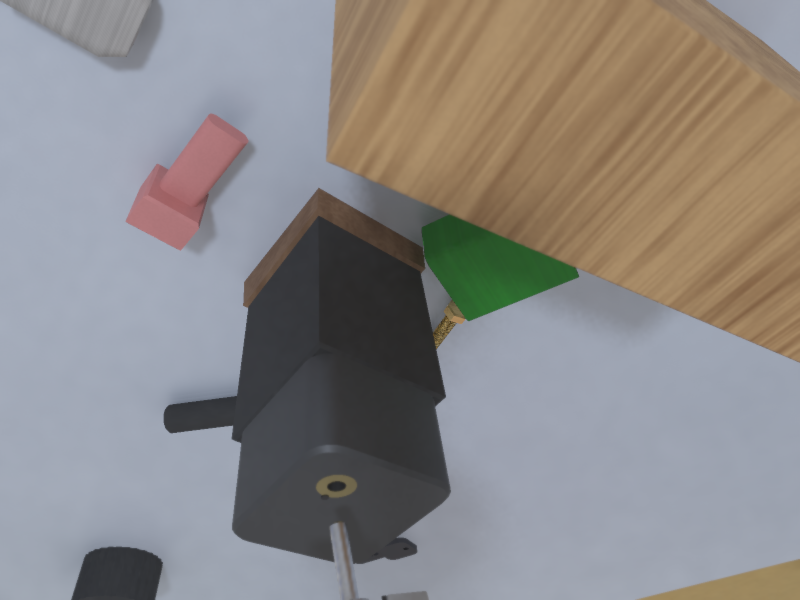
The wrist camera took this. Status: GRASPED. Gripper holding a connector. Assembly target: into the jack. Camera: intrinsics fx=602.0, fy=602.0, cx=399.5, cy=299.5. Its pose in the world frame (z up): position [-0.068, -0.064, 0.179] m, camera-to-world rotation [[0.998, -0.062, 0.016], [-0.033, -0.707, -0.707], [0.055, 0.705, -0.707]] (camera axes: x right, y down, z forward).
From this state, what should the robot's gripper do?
Tilt the connector's tail end 8 degrees left and 9 degrees to the near side, pivoting on its tip. Shift the connector 1.0 mm to the near side. Then push it straight in.
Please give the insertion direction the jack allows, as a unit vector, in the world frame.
[-0.05, -0.06, -1.00]
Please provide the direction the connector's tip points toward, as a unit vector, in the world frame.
[-0.17, 0.10, -0.98]
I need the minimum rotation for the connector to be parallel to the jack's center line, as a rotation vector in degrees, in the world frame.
[-9, -7, 1]
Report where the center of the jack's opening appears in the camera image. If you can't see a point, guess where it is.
(336, 486)
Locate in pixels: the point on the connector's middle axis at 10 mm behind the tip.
(344, 567)
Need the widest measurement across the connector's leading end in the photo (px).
12 px
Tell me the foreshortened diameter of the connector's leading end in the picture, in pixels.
4 px
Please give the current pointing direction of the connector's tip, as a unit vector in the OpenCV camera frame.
[-0.23, -0.75, 0.62]
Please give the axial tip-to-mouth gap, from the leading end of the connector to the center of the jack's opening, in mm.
9.2 mm
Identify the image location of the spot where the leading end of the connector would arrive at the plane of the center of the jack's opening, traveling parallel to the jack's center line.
(336, 488)
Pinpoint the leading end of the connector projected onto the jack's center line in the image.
(337, 521)
